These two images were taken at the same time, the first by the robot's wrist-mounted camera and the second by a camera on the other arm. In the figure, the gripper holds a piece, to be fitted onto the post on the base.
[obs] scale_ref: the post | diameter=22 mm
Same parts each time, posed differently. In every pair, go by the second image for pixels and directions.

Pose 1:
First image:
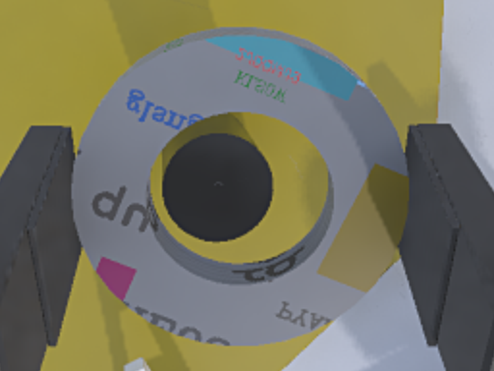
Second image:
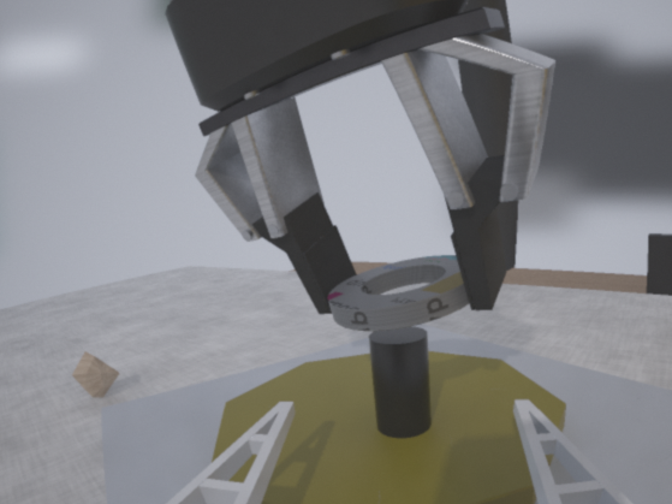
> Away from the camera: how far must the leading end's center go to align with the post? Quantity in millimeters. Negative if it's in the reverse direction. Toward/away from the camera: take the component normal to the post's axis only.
-2.1
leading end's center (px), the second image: [407, 298]

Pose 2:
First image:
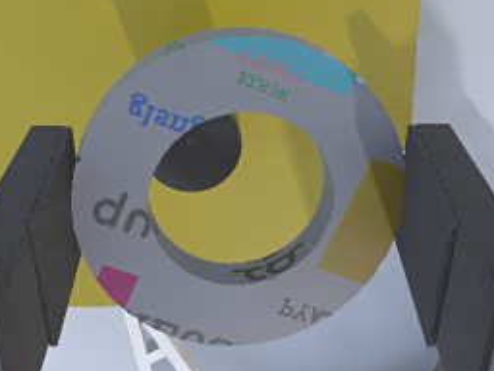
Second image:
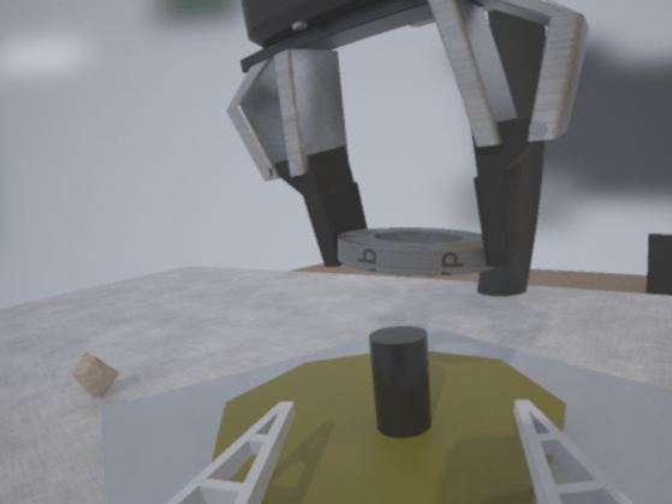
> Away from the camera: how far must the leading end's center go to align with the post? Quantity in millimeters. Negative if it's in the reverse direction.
1.9
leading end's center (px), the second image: [418, 258]

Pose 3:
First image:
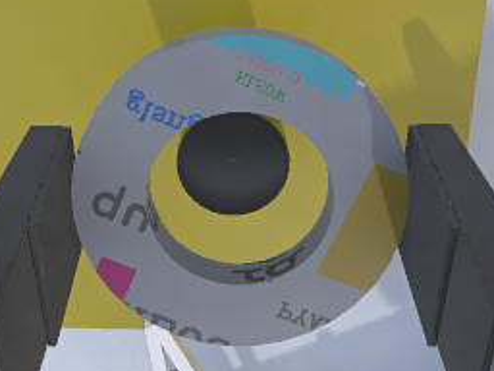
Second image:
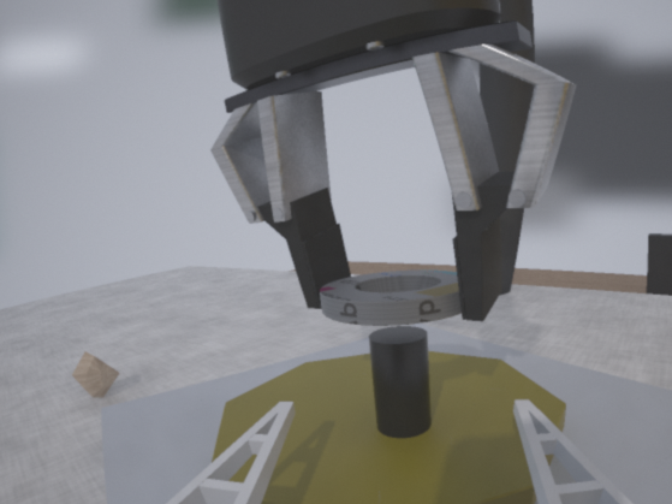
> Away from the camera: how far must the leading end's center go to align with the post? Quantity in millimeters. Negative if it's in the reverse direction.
-0.1
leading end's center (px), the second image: [399, 303]
